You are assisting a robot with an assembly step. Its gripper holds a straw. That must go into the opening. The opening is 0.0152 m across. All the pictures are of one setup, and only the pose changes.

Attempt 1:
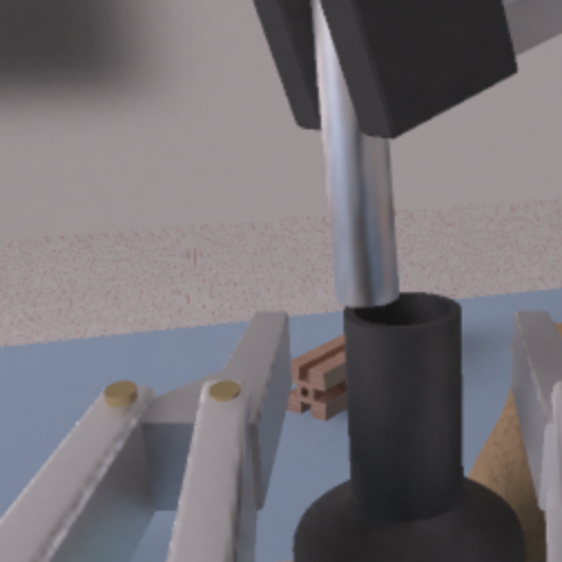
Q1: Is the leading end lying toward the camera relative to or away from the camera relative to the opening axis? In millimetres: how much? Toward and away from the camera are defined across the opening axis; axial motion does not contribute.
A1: Toward, 3.9 mm
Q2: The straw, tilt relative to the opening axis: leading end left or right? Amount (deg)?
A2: Right, 2.0°
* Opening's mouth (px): (402, 309)

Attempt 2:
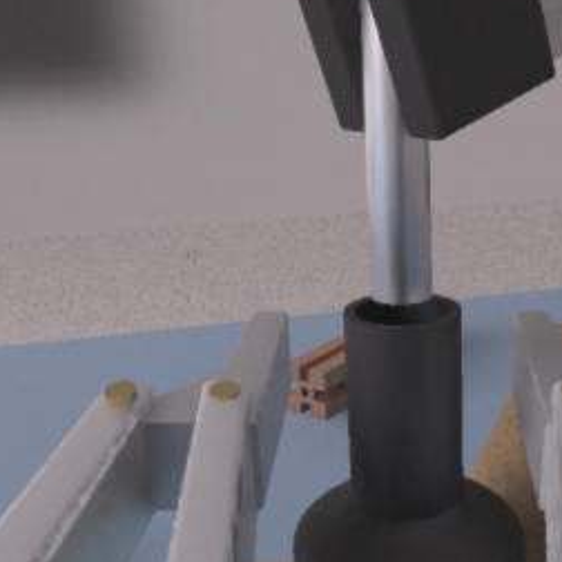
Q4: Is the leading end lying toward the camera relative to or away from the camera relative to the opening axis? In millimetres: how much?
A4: 0.0 mm
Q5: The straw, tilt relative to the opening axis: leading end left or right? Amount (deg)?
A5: 0.0°
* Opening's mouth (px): (402, 309)

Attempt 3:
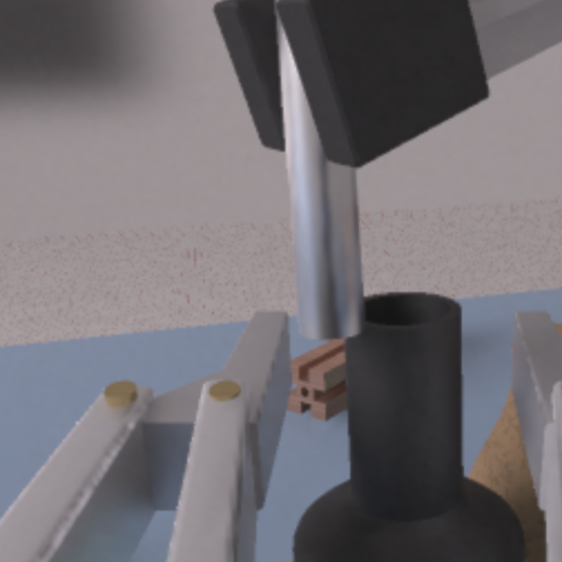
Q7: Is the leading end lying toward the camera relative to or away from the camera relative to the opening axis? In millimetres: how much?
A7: Toward, 8.8 mm
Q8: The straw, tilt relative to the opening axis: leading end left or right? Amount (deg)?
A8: Right, 1.1°
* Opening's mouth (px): (402, 309)

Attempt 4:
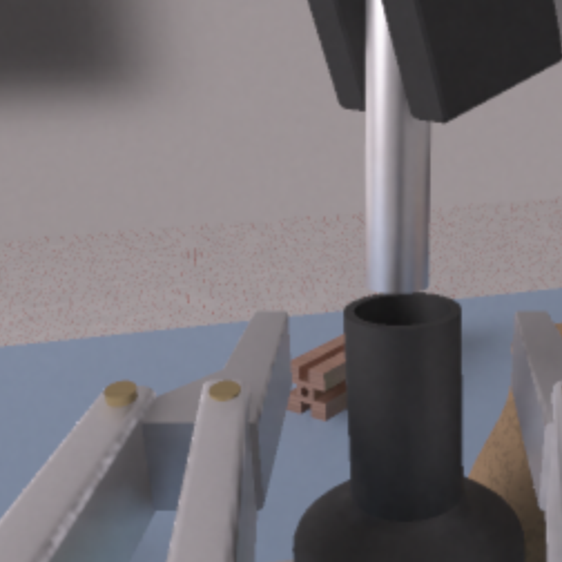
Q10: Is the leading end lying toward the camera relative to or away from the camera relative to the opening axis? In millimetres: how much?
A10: Toward, 4.3 mm
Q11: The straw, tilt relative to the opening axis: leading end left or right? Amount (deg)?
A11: Left, 2.2°
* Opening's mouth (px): (402, 309)

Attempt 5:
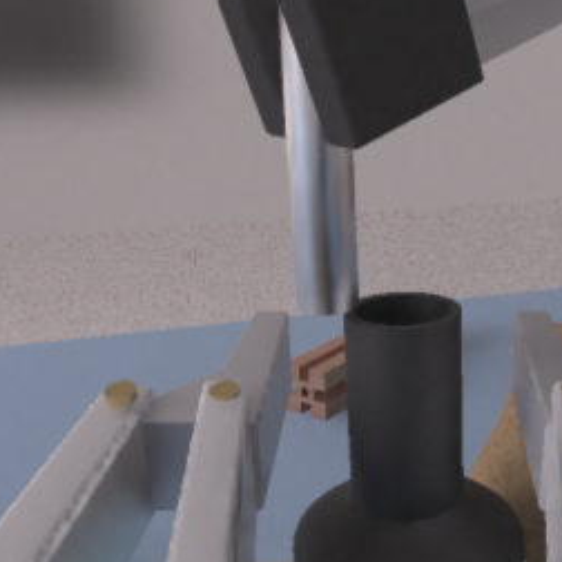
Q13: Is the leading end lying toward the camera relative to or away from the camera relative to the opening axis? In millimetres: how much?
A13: Toward, 2.6 mm
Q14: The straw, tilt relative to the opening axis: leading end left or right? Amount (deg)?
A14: Right, 0.1°
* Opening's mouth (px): (402, 309)

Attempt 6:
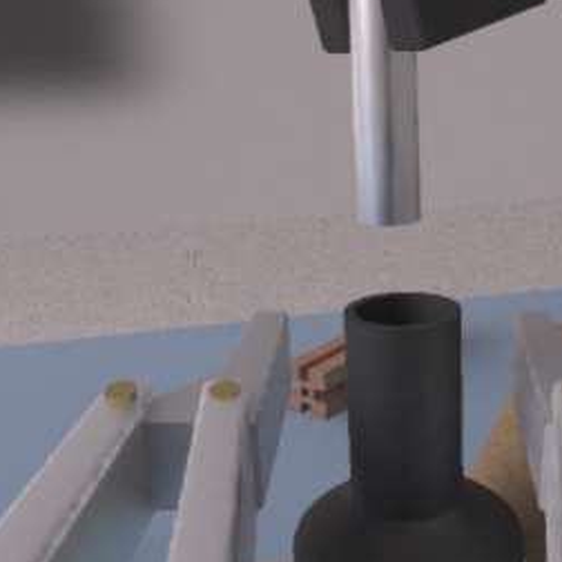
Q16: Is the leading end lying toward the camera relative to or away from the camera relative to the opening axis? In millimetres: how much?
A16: Toward, 1.2 mm
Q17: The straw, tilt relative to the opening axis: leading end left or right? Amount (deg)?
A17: 0.0°
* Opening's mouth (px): (402, 309)

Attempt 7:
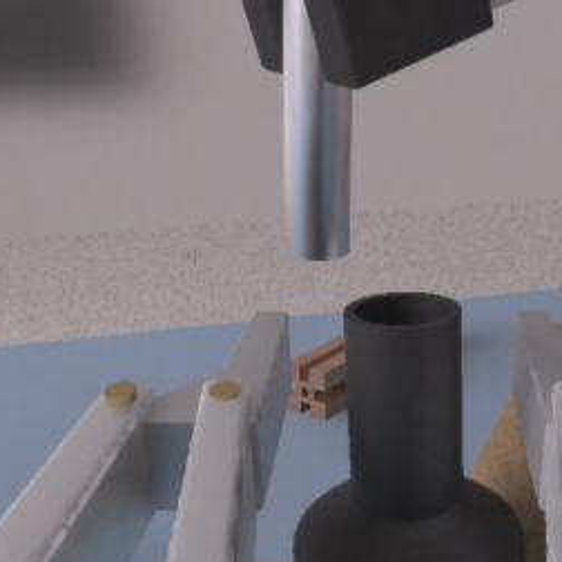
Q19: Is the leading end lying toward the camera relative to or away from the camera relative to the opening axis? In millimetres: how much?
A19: Toward, 4.6 mm
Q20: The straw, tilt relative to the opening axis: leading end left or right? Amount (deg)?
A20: Left, 3.3°
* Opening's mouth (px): (402, 309)

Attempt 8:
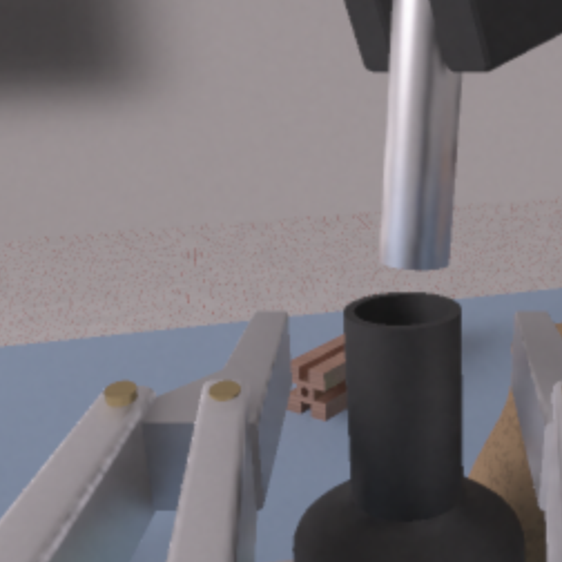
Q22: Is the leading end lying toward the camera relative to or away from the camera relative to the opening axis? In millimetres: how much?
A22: Toward, 14.5 mm
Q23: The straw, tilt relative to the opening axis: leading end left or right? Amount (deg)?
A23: Left, 4.8°
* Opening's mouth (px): (402, 309)
